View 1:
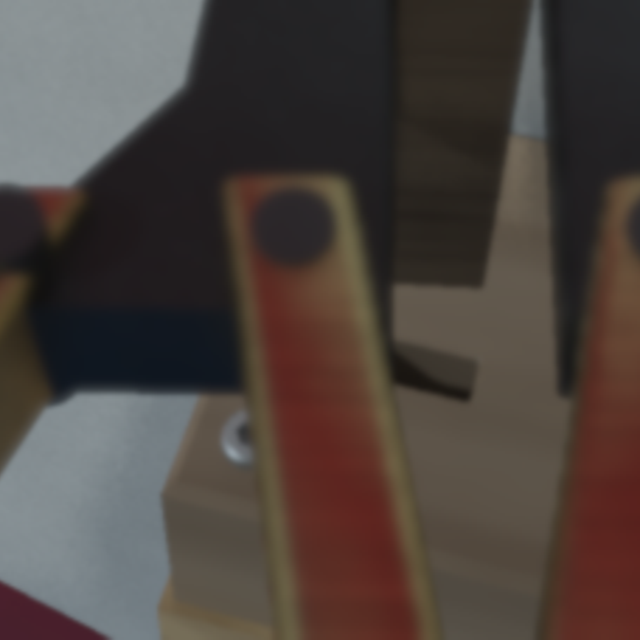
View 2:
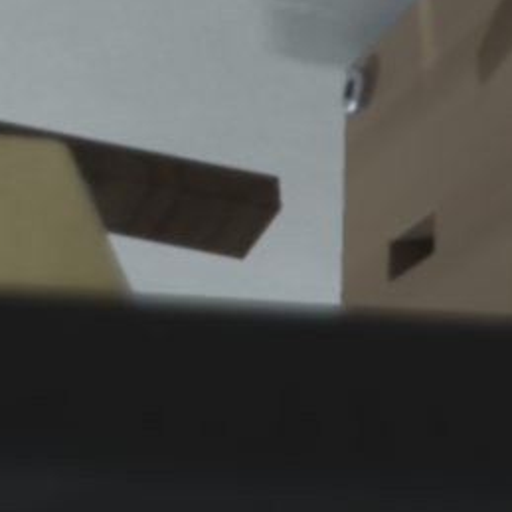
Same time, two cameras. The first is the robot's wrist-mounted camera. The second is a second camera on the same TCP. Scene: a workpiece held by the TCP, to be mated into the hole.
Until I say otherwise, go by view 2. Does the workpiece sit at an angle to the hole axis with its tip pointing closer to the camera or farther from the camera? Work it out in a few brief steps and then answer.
If it were straight, the workpiece would be seen about 73° from end-on
It's seen about 70° from end-on
Its tail end leans 73 - 70 = 3° closer to the camera, so its tip points farther from the camera
=> farther
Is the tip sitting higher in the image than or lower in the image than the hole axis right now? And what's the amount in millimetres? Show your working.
Tip at (260, 219), hole at (410, 246)
Gap along the axis ≈ 13.2 mm
Pushed straight in, it lands at (410, 245)
Its miss has a component of 0.4 px up in the image
Scale that way ≈ 11.48 px/mm
Offset = 0.4 / 11.48 = 0.0 mm
=> 0.0 mm
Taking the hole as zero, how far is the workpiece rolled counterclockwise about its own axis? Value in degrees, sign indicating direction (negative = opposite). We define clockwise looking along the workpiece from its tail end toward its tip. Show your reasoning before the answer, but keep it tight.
Across its tip, its midline runs from (259, 202) to (261, 236)
Matched to the hole, that would run from (261, 199) to (259, 238)
So it's rolled about 15° counterclockwise
=> +15
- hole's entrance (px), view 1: (421, 367)
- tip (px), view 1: (425, 265)
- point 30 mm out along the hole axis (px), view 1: (434, 117)
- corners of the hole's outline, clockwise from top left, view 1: (374, 333), (482, 360), (470, 402), (360, 374)
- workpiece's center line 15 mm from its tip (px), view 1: (443, 135)
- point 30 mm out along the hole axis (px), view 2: (70, 186)
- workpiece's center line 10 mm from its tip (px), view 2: (148, 196)
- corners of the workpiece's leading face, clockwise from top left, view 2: (278, 175), (281, 209), (242, 261), (240, 228)
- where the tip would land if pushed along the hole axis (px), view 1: (420, 366)
